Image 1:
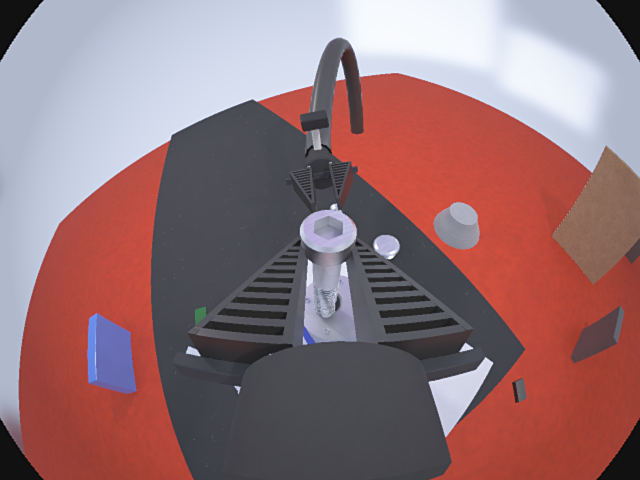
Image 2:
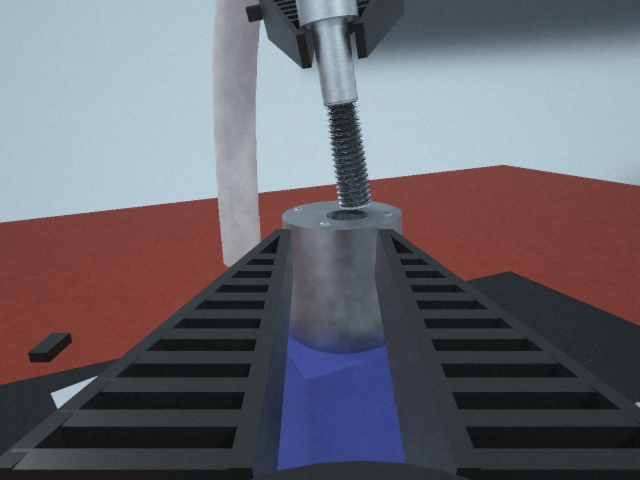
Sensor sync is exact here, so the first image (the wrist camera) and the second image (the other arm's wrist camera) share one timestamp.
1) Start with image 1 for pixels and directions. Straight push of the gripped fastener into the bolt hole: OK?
Not yet. Swing the gripped fastener's top 7.2° left, pivoting on its lower end. Shift the gripped fastener 6.5 mm right and 6.8 mm away from the camera. Then guide it straight in.
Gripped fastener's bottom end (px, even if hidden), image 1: (324, 308)
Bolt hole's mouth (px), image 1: (329, 302)
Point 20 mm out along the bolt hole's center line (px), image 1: (328, 293)
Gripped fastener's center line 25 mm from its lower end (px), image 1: (325, 297)
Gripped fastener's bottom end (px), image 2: (355, 205)
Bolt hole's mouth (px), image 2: (347, 214)
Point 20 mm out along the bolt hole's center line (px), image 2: (346, 180)
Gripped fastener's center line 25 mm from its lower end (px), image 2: (349, 163)
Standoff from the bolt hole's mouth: 3.3 mm
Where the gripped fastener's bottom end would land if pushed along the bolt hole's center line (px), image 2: (356, 211)
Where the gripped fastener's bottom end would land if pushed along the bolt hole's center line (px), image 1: (325, 309)
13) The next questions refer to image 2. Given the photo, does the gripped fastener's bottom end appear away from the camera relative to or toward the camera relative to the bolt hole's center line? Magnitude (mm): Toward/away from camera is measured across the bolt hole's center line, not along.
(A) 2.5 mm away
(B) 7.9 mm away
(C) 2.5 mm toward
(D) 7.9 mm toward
B
